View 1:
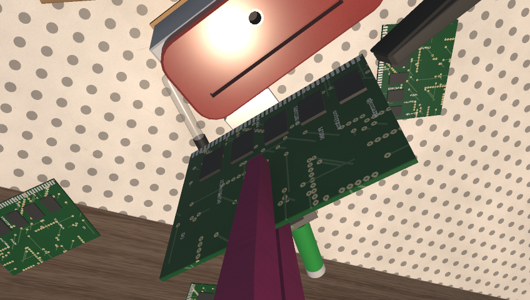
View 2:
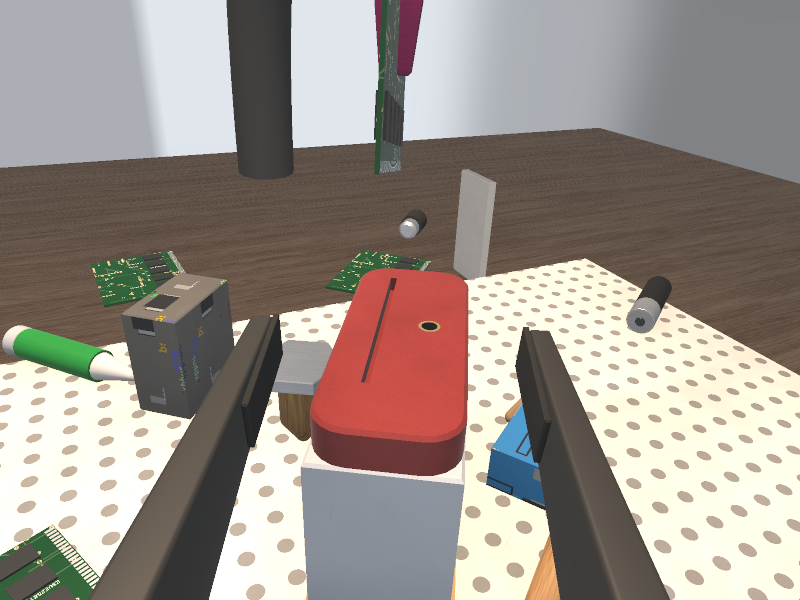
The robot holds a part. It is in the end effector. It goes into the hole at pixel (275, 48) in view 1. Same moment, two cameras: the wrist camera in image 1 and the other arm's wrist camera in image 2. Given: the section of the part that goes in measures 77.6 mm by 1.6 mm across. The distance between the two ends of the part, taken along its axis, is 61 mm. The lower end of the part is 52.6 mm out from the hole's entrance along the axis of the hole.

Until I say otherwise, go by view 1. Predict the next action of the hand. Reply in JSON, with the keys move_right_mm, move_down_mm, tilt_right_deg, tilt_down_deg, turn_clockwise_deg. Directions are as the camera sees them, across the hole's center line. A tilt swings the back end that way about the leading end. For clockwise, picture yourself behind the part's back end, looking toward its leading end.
{"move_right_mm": 13.8, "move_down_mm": -10.2, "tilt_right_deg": 11, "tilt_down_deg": -8, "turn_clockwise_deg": 1}
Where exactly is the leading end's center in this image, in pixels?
(270, 109)
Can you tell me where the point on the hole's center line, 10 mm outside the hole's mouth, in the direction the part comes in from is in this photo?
(280, 53)
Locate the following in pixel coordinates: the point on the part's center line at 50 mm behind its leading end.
(272, 197)
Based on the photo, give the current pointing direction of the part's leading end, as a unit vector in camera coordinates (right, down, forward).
[0.00, -0.58, 0.81]
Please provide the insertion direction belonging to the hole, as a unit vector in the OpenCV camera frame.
[-0.20, -0.45, 0.87]
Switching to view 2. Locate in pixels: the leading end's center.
(389, 172)
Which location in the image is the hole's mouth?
(381, 322)
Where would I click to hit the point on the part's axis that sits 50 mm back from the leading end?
(397, 23)
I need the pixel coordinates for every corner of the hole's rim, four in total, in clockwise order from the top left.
(390, 278), (397, 279), (369, 381), (361, 381)
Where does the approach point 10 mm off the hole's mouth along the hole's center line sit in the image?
(382, 298)
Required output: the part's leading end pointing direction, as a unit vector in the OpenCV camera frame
[-0.06, 0.97, 0.23]
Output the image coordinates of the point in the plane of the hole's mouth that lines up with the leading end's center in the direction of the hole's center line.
(385, 301)
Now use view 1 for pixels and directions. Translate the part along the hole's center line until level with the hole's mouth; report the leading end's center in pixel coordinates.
(248, 70)
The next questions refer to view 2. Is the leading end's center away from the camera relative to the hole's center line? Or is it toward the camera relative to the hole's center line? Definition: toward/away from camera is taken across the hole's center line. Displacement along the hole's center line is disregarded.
away
